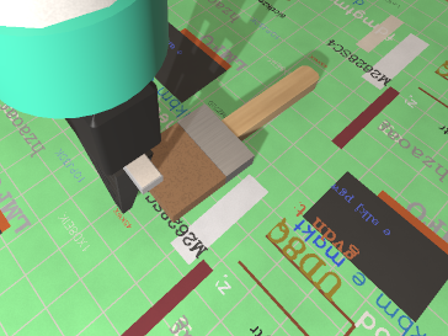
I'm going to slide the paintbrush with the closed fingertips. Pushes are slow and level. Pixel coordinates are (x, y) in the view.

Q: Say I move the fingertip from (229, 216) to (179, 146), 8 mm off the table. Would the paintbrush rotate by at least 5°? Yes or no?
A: Yes
